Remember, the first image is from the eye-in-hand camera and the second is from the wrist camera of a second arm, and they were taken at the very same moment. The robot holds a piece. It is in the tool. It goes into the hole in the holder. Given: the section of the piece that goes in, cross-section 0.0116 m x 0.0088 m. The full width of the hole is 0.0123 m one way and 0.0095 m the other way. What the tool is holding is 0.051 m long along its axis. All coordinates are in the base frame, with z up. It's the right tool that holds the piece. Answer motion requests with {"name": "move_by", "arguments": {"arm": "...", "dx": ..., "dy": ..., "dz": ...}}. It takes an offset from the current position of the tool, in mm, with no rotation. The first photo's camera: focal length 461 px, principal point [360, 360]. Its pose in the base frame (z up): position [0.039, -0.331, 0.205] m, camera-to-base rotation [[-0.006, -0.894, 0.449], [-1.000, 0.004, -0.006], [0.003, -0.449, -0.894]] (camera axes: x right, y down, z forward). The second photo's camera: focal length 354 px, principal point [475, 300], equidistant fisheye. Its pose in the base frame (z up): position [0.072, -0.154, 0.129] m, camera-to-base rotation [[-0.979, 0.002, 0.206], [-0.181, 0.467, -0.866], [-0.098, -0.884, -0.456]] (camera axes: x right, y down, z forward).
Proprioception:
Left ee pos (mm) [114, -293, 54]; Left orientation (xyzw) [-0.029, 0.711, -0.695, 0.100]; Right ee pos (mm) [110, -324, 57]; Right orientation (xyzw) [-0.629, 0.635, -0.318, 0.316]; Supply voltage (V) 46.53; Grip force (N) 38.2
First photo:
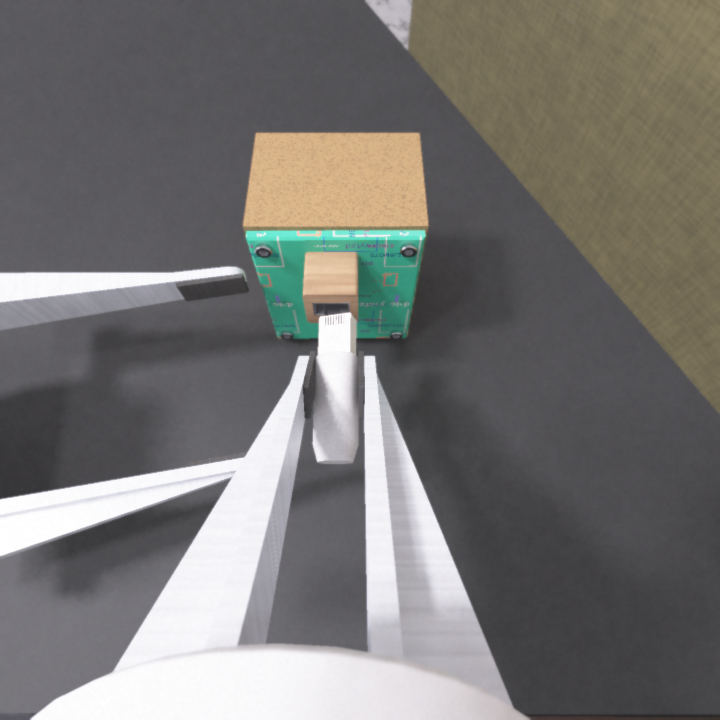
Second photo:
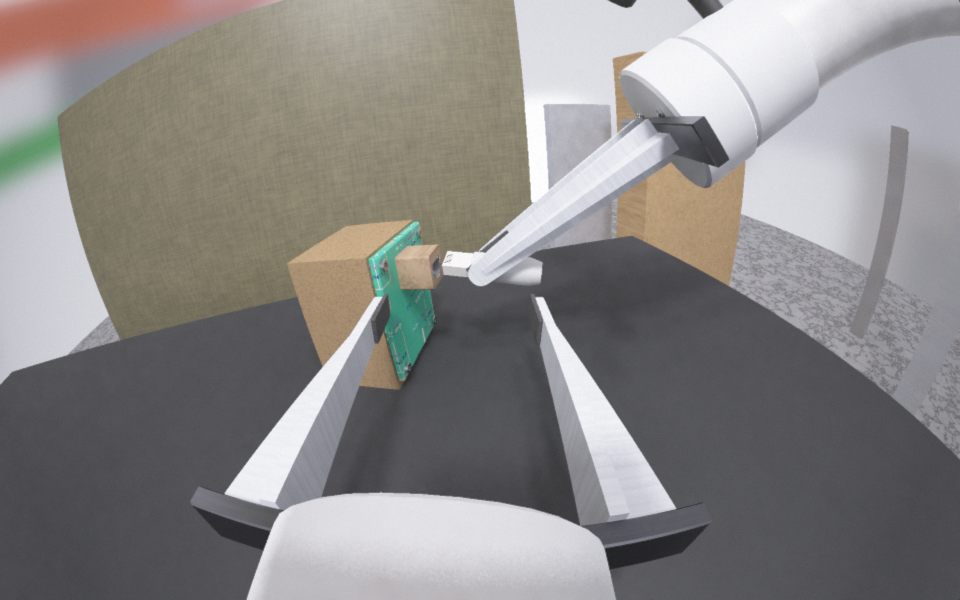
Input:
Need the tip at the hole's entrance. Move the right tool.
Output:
{"name": "move_by", "arguments": {"arm": "right", "dx": 4, "dy": 3, "dz": -1}}
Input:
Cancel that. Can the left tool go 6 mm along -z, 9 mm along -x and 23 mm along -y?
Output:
{"name": "move_by", "arguments": {"arm": "left", "dx": -9, "dy": -23, "dz": -6}}
